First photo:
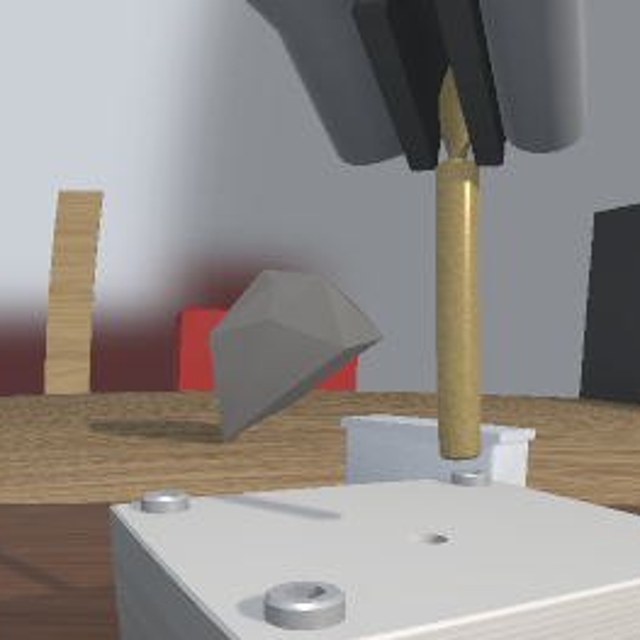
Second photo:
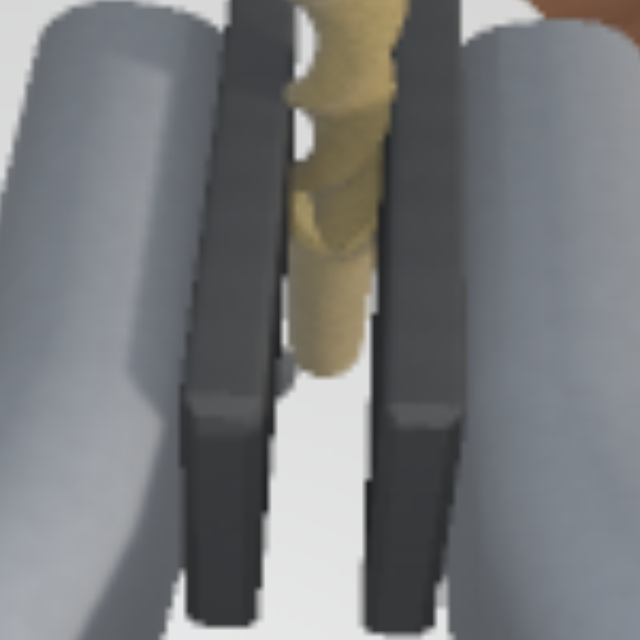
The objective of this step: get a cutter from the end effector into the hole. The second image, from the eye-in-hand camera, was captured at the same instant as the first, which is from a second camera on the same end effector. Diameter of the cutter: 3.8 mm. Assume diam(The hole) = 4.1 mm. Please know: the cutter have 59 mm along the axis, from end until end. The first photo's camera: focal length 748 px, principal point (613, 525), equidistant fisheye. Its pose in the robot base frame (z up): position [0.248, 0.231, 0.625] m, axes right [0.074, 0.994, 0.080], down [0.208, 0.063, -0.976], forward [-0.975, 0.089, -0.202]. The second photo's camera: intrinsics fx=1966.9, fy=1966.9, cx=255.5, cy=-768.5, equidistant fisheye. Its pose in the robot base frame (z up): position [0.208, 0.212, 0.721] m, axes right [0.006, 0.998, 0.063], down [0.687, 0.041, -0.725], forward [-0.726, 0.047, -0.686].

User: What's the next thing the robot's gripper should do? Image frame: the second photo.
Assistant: Swing the cutter's upper end 5° right, pivoting on its lower end. Shift the cutter 3 mm left. Then push it straight in.
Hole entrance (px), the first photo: (426, 538)
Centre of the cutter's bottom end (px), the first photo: (460, 457)
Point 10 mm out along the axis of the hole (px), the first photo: (430, 430)
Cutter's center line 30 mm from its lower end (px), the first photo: (458, 126)
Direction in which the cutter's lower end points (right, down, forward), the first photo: [0.00, 0.97, 0.24]
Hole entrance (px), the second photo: (259, 371)
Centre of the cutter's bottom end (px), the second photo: (325, 345)
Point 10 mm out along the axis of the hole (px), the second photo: (272, 327)
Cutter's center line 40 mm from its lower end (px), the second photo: (339, 99)
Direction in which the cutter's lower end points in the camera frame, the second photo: [0.02, 0.71, 0.71]
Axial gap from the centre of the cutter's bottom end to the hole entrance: 8 mm
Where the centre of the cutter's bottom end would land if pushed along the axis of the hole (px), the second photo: (312, 377)
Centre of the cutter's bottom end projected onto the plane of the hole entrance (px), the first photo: (457, 541)
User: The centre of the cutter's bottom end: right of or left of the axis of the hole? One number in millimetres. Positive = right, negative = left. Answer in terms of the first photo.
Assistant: 3
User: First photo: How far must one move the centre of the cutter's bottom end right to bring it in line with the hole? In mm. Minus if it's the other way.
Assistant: -3
